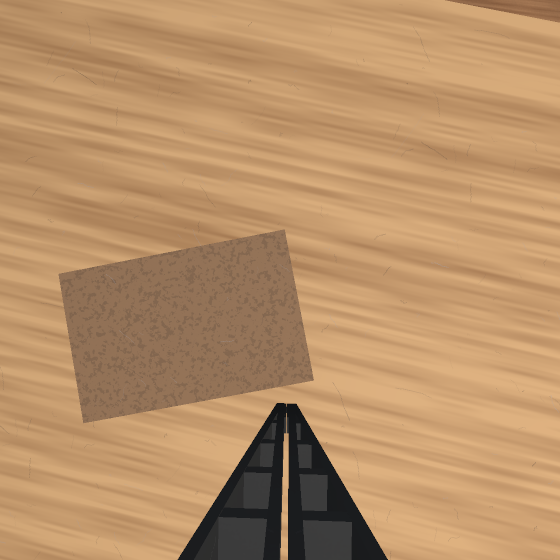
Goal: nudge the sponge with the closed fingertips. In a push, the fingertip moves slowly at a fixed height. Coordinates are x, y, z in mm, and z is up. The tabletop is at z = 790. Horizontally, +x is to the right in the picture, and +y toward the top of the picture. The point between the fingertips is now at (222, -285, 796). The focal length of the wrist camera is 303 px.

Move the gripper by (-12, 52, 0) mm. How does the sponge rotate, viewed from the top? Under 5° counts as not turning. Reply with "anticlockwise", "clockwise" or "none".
anticlockwise

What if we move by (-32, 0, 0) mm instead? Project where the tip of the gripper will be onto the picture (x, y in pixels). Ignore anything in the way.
(221, 409)

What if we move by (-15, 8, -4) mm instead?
(257, 391)
